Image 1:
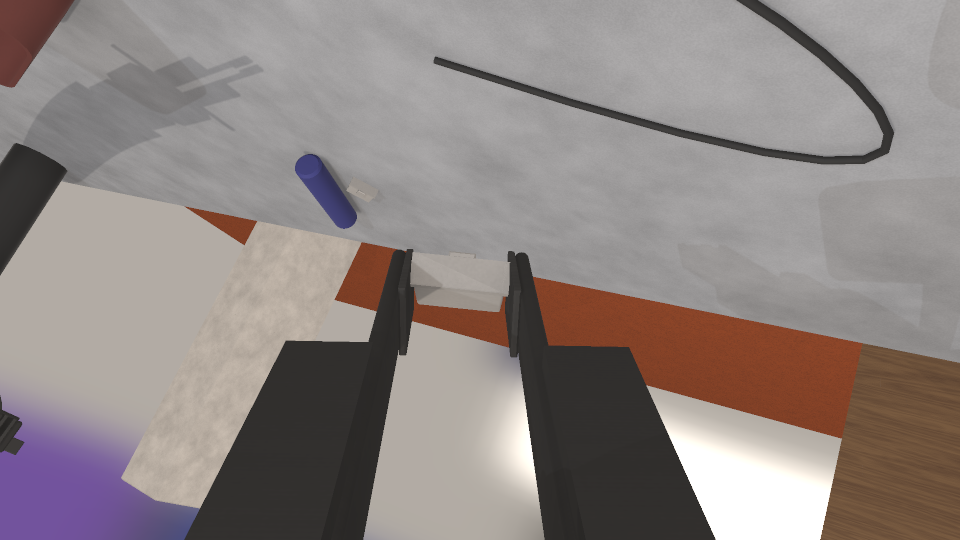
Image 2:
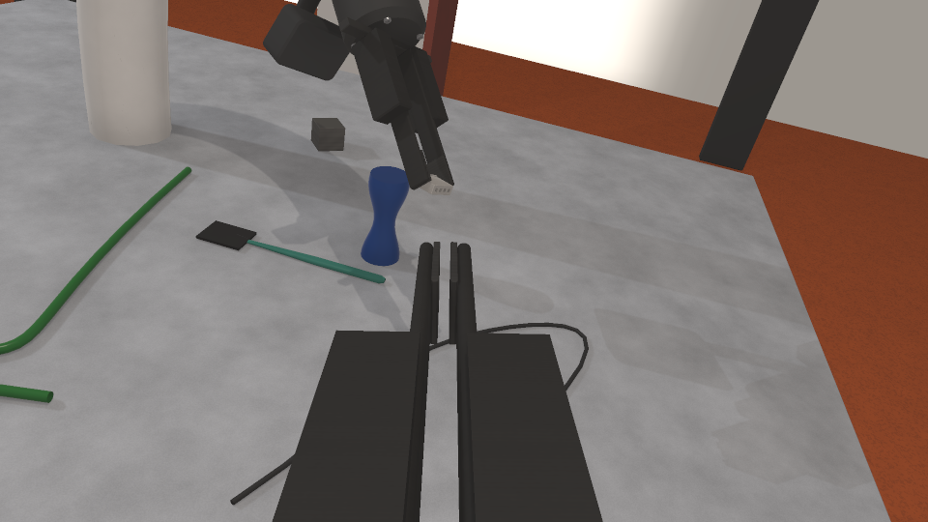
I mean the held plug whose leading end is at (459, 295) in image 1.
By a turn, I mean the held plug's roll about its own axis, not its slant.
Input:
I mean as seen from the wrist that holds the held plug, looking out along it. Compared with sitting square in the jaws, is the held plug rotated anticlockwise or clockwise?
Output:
clockwise
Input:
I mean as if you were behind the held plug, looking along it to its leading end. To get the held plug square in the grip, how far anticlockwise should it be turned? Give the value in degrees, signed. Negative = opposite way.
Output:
+4.8
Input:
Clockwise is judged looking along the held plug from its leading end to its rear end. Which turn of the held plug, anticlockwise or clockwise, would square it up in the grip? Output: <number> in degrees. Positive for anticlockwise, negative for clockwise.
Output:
-4.8
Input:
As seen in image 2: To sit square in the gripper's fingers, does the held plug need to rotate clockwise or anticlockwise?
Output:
clockwise
